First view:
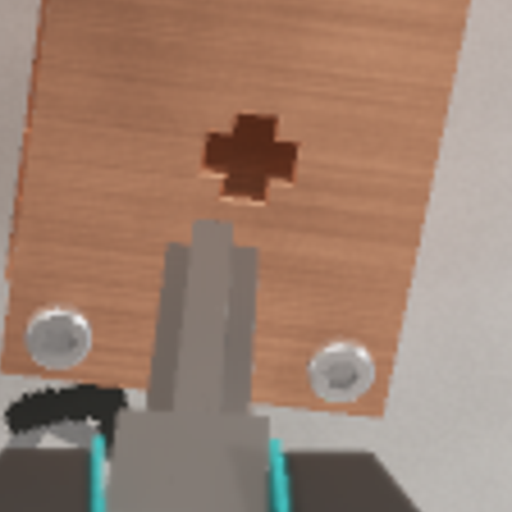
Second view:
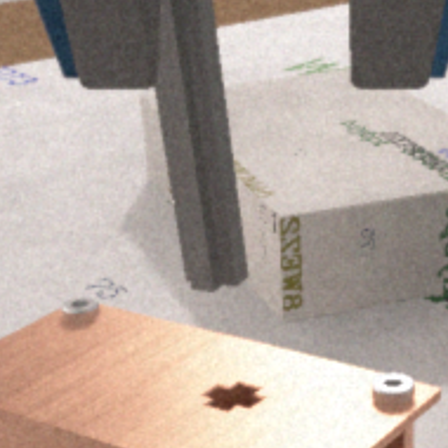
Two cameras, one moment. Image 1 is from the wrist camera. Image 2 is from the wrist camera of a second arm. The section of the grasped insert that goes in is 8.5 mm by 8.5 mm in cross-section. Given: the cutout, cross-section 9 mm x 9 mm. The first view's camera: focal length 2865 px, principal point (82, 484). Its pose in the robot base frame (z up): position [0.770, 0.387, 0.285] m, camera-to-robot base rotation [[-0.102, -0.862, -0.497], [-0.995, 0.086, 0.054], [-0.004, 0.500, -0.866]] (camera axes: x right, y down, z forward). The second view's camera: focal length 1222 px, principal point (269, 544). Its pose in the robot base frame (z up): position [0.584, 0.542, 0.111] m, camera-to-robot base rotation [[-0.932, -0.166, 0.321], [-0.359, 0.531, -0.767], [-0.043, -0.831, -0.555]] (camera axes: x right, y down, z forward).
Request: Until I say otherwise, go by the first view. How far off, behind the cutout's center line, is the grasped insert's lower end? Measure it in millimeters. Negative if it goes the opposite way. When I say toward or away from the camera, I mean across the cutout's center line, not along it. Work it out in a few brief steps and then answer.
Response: The first view: tip at (212, 263), cutout at (250, 158)
The second view: tip at (217, 278), cutout at (233, 396)
Let g be the gap along the axis, d the offset away from the first view's camera, and s the offset to the right in the first view
s ≈ -4.6 mm
In the first view it looks 9.1 mm out along the axis: 0.4 g + 0.92 d + 0.02 s = 9.1
In the second view it looks 17.1 mm out along the axis: 0.89 g - 0.18 d + 0.41 s = 17.1
Solving: g = 21.5 mm, d = 0.7 mm
Answer: 0.7
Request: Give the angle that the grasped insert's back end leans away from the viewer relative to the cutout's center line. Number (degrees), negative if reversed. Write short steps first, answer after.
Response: If it were straight, the grasped insert would be seen about 26° from end-on
It's seen about 23° from end-on
Its back end leans 26 - 23 = 3° toward the viewer, so its tip points away from the viewer
Answer: -3
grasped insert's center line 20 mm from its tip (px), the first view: (203, 354)
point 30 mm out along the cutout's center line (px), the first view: (266, 293)
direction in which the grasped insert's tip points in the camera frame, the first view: [0.08, -0.46, 0.88]
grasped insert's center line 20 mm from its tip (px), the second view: (197, 142)
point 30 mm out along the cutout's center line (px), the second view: (221, 209)
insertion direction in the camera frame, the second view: [0.04, 0.83, 0.56]
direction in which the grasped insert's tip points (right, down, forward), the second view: [0.11, 0.80, 0.59]
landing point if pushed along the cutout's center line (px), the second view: (226, 409)
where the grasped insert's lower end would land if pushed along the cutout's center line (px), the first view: (204, 169)
